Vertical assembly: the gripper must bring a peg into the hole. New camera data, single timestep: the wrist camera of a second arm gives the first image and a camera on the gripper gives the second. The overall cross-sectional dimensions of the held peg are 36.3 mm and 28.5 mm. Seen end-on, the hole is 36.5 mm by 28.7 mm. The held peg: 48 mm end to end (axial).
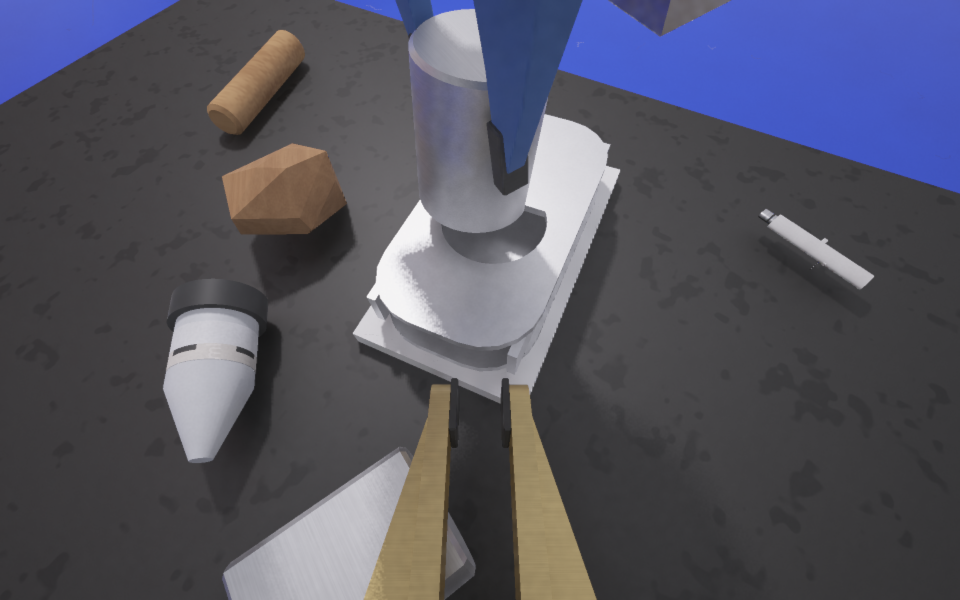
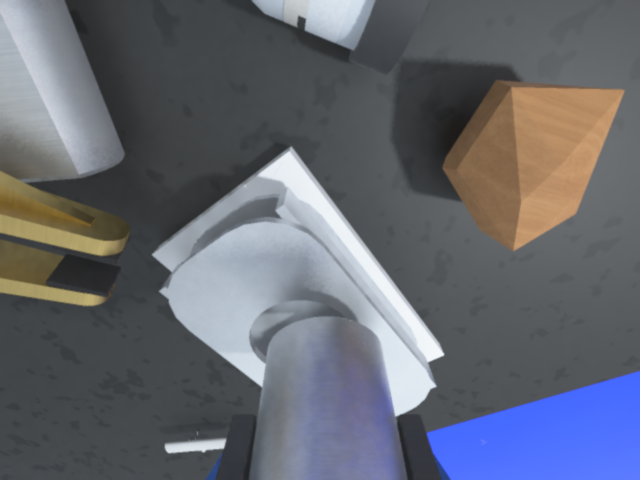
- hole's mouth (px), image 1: (493, 219)
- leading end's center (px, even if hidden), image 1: (473, 194)
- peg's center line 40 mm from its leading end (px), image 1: (481, 77)
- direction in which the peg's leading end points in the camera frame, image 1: [-0.07, 0.54, 0.84]
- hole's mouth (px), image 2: (302, 340)
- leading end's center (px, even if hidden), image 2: (324, 350)
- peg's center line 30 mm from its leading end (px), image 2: (327, 459)
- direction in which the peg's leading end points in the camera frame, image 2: [-0.01, -0.59, 0.80]
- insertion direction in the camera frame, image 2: [0.00, -0.50, 0.87]
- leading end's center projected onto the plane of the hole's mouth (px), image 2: (324, 334)
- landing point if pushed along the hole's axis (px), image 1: (474, 208)
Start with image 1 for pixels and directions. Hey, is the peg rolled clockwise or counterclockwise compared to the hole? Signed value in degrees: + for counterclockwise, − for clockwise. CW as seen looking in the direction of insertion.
-35.7
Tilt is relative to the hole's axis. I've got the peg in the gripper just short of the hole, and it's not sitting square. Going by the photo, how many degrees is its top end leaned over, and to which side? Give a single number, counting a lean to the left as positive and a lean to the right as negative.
-5.7°
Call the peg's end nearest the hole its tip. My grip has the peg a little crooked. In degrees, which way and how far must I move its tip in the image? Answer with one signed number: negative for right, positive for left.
-5.7°
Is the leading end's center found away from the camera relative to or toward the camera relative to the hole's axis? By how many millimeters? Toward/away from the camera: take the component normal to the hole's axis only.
away, 5.3 mm
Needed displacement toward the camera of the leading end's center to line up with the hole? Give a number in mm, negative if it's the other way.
5.3
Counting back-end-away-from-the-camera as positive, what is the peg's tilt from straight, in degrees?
3.4 degrees
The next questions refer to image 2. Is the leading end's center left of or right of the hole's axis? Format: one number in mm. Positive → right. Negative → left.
7.7
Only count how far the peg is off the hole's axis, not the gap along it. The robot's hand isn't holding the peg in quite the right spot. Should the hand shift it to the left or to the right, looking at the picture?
It should shift it to the left.
